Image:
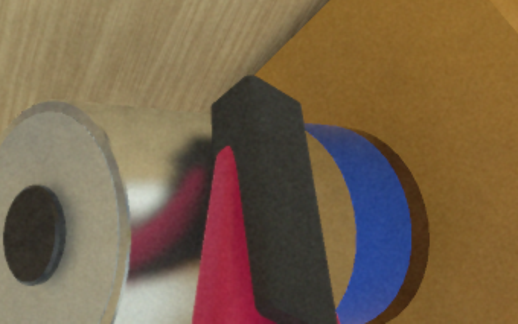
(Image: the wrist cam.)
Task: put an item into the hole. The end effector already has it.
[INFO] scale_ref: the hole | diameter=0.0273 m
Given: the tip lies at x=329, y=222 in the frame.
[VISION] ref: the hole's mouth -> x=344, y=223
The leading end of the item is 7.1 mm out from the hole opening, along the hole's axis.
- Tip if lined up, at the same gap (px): x=315, y=225
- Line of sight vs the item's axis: 35°
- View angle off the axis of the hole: 34°
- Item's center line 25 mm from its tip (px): x=208, y=227
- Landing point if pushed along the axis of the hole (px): x=357, y=220
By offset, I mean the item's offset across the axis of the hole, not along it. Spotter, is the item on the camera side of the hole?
Yes
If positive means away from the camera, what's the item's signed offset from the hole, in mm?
-2 mm
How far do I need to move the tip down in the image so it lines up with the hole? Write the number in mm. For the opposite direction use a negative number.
0
